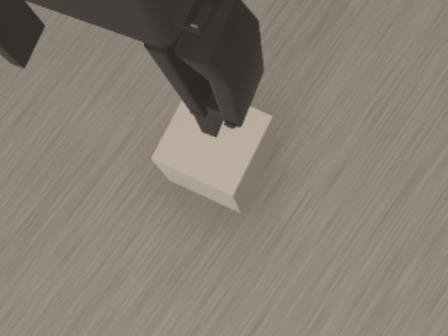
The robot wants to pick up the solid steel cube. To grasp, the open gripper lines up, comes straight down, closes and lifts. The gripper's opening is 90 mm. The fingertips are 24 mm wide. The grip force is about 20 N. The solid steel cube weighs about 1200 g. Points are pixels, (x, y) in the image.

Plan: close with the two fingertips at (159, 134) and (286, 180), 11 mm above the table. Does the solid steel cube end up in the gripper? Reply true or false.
true
